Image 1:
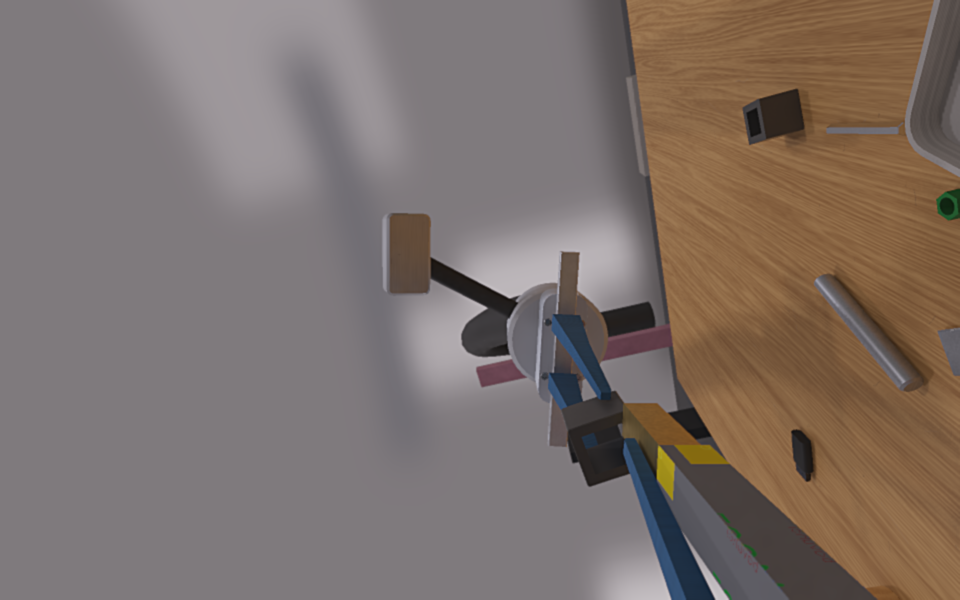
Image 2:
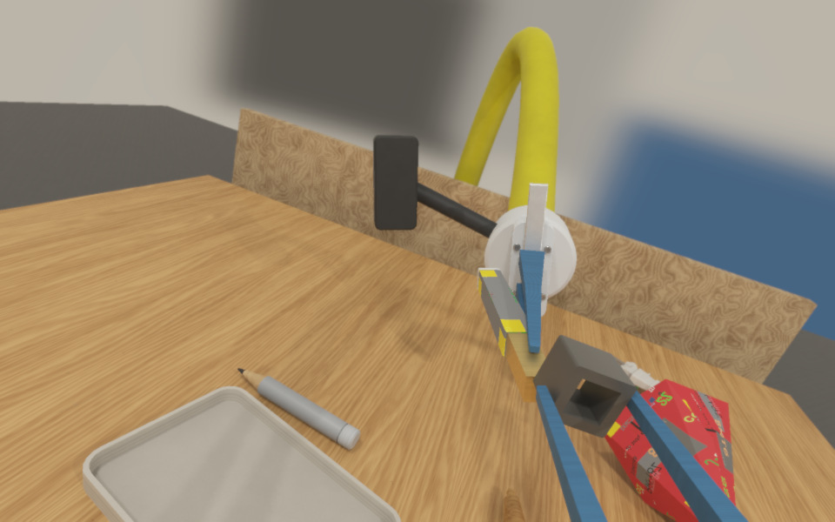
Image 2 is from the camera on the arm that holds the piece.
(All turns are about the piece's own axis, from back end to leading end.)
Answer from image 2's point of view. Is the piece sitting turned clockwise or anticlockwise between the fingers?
clockwise
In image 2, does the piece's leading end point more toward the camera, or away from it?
away
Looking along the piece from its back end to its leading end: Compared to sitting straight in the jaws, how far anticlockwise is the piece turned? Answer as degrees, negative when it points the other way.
-23
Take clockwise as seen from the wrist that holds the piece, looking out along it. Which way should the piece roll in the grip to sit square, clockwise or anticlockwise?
anticlockwise
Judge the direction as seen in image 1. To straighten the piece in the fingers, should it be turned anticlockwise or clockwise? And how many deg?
23 deg clockwise
